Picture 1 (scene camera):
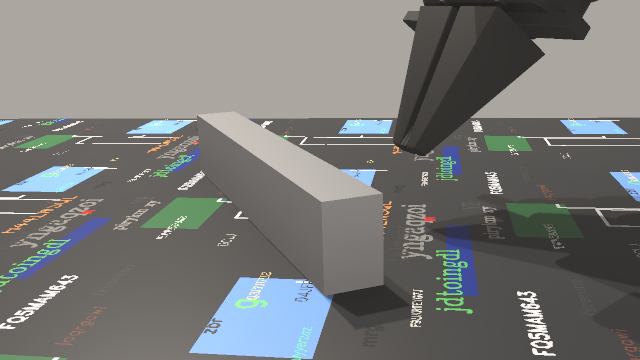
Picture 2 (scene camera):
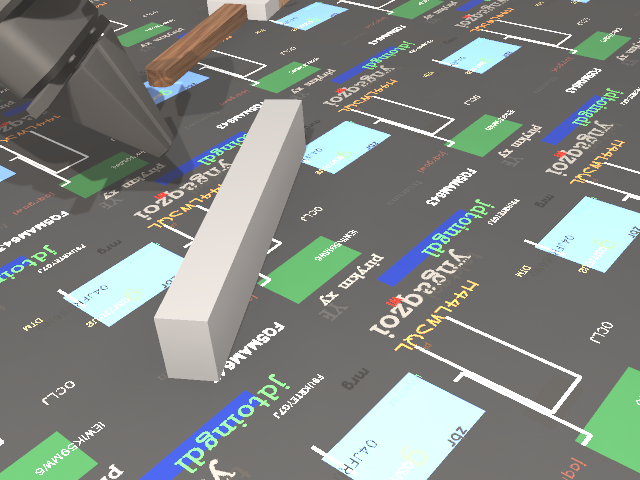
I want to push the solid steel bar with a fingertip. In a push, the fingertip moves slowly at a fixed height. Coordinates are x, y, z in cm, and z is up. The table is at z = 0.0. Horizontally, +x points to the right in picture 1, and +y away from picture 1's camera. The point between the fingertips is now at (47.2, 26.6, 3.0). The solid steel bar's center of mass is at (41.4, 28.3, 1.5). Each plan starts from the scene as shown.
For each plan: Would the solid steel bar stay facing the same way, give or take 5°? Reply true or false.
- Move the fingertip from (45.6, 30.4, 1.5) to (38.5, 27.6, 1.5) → false
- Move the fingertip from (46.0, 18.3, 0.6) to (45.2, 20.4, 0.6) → true
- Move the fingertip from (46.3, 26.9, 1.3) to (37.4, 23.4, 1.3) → false
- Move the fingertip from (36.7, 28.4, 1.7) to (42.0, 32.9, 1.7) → false
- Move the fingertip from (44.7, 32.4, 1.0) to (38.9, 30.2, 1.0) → false
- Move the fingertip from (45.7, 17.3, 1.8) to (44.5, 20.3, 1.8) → true
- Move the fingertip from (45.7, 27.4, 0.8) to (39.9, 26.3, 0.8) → false
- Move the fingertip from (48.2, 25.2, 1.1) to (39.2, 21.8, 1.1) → false
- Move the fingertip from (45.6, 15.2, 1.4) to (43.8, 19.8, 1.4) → true
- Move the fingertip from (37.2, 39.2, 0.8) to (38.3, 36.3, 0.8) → true
